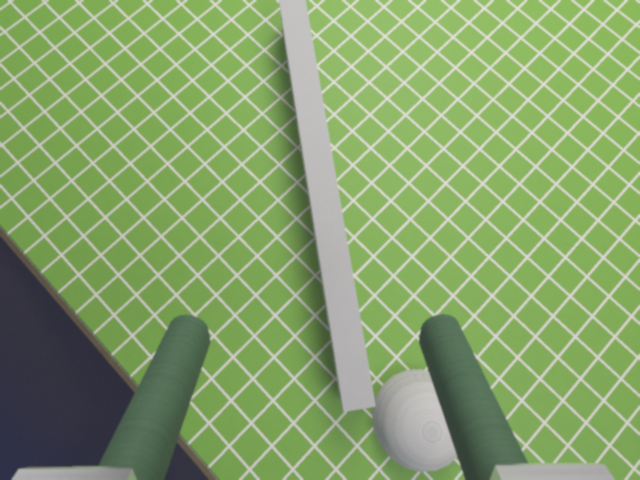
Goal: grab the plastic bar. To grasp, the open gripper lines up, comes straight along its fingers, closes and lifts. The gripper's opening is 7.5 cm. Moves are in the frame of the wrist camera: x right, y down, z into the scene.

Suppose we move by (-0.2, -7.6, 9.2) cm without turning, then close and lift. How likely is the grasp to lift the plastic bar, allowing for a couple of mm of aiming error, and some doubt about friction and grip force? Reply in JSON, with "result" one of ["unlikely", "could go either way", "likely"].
{"result": "unlikely"}

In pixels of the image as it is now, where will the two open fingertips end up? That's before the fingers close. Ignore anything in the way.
(251, 168) and (375, 169)

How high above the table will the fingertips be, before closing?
4.2 cm

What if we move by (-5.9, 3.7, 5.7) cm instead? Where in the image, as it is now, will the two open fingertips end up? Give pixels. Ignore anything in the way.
(127, 377) and (274, 377)

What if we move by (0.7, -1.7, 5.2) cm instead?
(254, 272) and (405, 272)

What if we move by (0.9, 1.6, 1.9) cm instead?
(244, 360) and (427, 359)

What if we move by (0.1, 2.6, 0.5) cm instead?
(215, 400) and (417, 399)
